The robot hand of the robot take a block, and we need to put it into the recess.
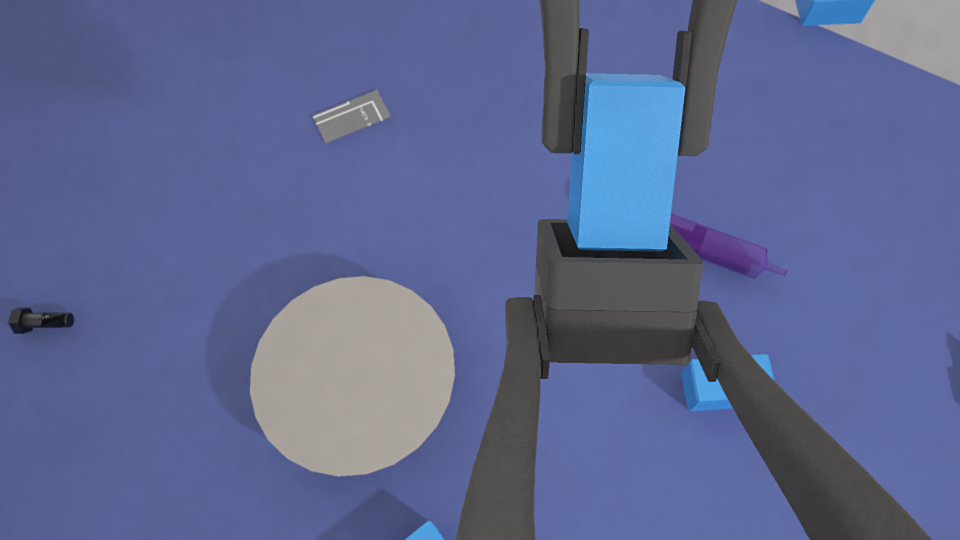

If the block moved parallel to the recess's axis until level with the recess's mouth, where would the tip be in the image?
(614, 239)

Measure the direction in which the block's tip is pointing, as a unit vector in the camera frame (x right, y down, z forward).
[-0.02, 0.94, 0.34]

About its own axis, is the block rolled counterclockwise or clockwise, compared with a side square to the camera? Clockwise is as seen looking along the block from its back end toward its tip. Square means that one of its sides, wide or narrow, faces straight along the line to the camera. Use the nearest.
Counterclockwise

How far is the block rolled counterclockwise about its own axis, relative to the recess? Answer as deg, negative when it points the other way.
0

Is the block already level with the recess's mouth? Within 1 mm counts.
Yes

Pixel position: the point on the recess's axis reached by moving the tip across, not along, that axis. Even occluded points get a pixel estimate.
(614, 238)

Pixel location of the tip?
(614, 238)

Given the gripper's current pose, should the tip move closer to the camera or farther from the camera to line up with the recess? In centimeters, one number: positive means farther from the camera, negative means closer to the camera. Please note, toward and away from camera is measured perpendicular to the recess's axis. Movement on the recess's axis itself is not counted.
0.00

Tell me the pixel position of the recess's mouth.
(614, 239)

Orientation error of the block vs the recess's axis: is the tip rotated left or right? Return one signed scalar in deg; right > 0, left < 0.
0

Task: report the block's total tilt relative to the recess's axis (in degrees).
0 degrees
